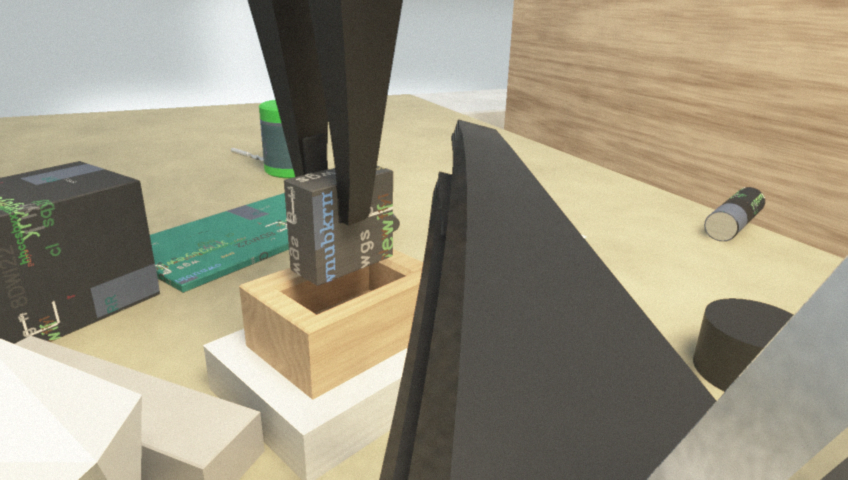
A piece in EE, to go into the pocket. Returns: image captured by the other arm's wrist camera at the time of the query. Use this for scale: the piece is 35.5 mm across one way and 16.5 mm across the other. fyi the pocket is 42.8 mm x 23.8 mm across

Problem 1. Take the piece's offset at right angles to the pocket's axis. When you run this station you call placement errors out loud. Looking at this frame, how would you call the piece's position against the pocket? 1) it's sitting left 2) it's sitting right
1
